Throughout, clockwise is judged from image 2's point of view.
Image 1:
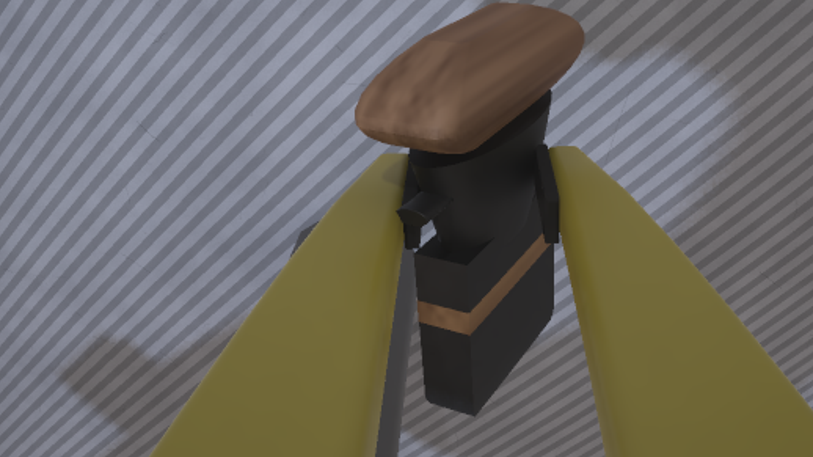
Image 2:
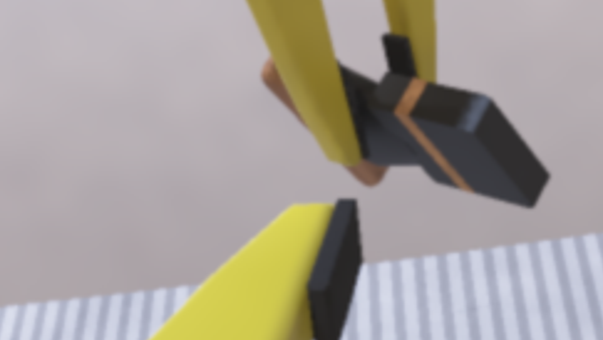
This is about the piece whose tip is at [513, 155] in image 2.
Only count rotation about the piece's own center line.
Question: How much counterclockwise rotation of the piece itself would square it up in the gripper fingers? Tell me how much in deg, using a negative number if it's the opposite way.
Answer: -27.8

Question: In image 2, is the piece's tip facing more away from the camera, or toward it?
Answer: toward

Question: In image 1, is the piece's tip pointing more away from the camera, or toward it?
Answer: away
